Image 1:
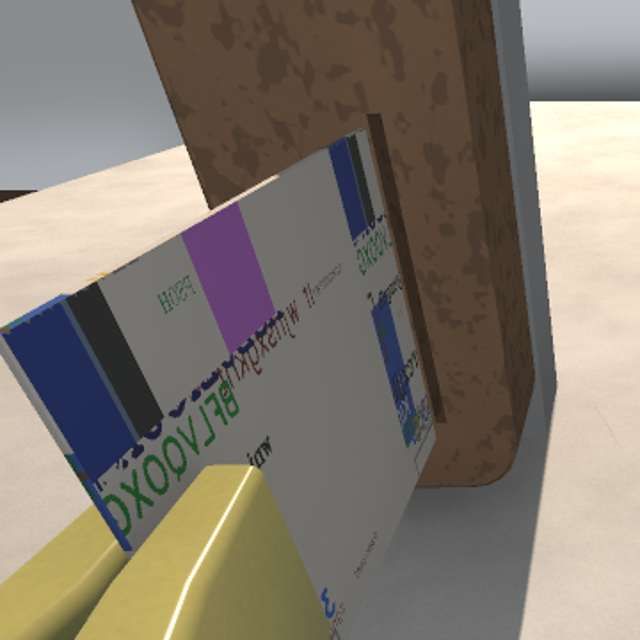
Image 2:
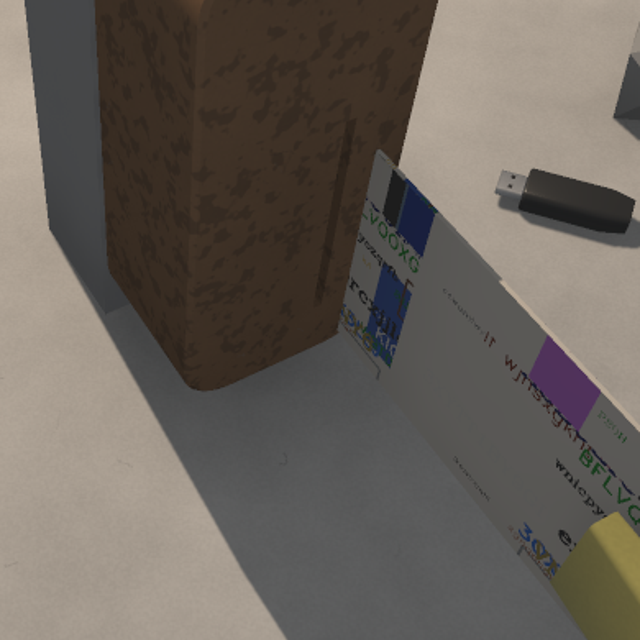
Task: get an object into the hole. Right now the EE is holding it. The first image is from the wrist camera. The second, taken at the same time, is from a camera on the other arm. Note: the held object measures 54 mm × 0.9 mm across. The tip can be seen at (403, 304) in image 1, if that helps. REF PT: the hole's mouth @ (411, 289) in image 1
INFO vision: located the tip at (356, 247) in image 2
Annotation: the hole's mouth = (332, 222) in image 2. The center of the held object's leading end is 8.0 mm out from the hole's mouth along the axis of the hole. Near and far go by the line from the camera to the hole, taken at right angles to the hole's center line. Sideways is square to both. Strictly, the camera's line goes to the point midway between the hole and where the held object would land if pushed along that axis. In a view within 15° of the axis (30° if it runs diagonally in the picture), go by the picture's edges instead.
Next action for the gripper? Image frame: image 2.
It's lined up and straight, so push it straight in.
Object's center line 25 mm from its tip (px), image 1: (363, 359)
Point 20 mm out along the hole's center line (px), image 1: (383, 328)
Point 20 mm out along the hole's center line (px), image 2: (389, 288)
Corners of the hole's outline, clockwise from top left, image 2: (346, 121), (357, 117), (321, 304), (312, 308)
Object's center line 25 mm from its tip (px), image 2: (431, 334)
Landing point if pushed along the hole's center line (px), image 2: (333, 221)
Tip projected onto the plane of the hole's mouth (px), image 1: (413, 289)

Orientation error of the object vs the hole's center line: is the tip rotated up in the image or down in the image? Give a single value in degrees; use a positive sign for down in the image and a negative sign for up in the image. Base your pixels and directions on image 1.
0
